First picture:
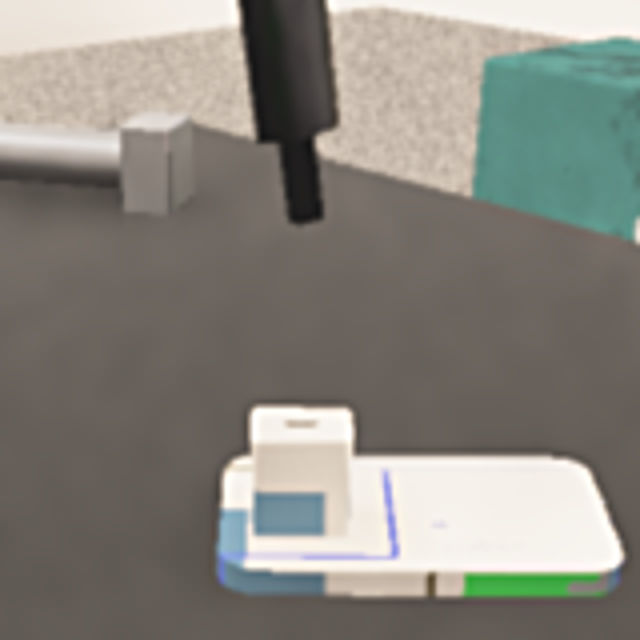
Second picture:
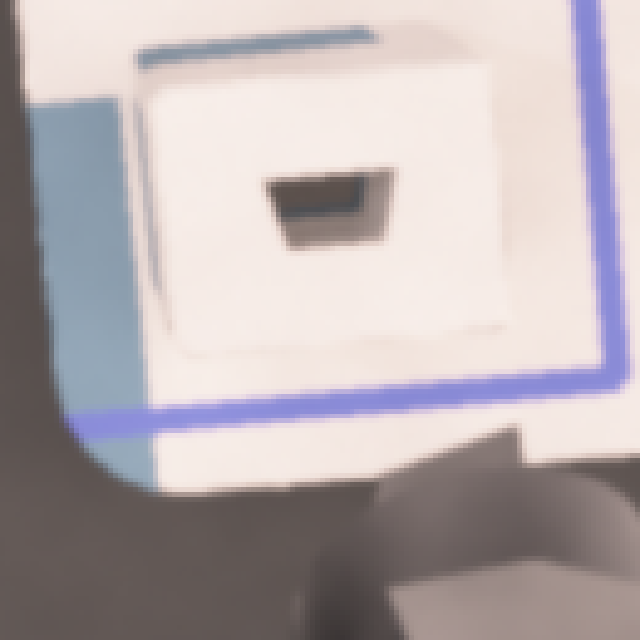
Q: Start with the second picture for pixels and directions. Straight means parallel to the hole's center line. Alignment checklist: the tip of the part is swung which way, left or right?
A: right

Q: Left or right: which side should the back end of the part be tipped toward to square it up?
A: Right

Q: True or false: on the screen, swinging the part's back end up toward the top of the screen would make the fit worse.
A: False

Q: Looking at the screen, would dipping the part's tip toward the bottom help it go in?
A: Yes

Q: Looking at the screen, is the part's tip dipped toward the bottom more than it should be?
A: No

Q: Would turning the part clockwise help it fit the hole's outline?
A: Yes.

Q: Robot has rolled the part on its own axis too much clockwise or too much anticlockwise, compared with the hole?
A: anticlockwise

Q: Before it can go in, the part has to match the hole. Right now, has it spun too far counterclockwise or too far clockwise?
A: counterclockwise

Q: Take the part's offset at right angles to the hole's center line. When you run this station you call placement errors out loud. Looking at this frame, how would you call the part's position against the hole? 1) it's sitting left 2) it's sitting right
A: 2

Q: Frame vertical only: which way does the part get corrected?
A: Toward the top

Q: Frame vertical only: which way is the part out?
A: Toward the bottom
